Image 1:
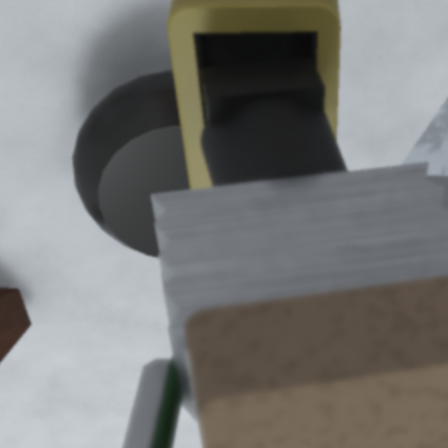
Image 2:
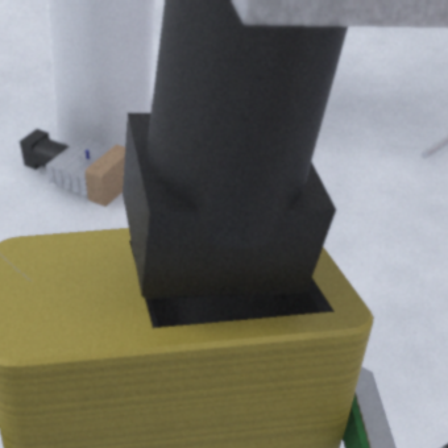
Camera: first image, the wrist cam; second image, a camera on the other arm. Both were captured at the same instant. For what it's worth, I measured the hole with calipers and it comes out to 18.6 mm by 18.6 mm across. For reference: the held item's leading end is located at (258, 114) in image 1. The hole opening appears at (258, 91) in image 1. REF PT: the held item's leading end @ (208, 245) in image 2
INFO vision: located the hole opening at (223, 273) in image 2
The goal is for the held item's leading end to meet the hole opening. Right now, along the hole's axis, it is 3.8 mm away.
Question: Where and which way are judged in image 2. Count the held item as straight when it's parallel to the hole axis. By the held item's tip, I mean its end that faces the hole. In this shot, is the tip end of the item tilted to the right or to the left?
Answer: It's tilted to the left.

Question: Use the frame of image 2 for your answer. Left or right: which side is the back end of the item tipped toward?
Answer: Right

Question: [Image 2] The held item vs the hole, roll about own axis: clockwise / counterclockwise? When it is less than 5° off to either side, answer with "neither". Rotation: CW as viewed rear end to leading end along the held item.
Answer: neither

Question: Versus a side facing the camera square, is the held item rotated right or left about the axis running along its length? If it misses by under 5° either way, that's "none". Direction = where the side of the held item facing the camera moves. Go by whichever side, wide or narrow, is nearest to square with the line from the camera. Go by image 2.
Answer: Right

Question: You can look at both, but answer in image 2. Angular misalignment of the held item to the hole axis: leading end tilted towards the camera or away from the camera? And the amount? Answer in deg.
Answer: Away, 9°

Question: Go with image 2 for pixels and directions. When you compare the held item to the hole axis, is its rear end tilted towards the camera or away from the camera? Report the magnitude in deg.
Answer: Towards, 9°
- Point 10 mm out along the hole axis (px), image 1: (257, 123)
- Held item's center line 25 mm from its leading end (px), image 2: (253, 13)
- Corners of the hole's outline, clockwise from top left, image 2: (136, 243), (275, 231), (324, 308), (159, 323)
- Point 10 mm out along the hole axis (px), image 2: (229, 193)
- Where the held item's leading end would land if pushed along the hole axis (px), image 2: (206, 274)
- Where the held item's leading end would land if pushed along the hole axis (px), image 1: (258, 102)

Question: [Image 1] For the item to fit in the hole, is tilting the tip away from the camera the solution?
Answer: No
